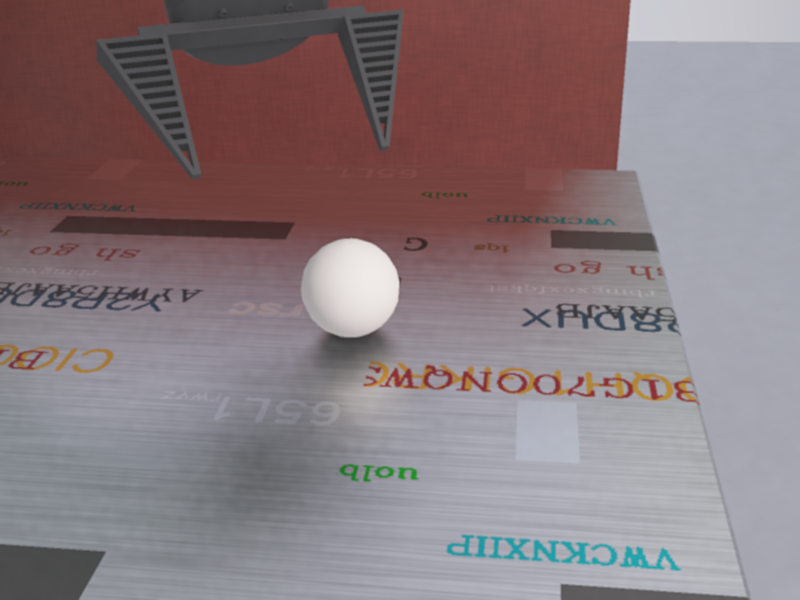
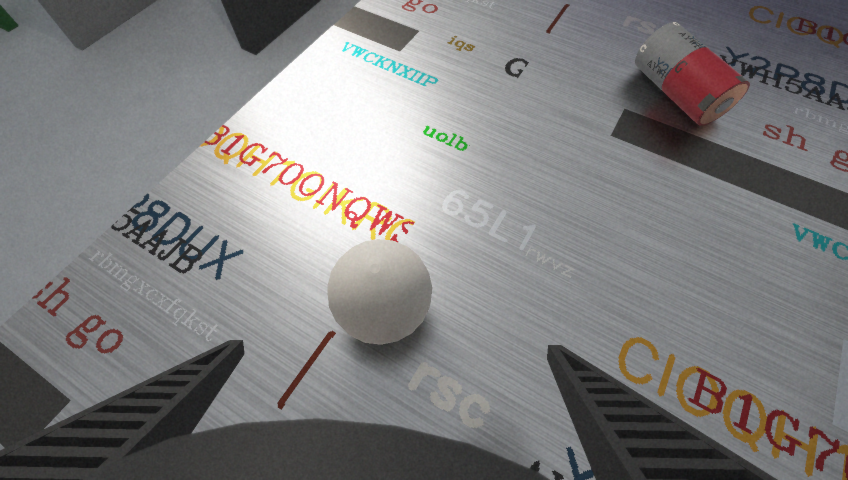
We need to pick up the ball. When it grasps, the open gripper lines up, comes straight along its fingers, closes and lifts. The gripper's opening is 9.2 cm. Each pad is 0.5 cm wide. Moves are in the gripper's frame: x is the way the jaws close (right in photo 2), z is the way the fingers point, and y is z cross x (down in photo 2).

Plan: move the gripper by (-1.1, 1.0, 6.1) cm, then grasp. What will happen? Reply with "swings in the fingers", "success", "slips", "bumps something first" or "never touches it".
success
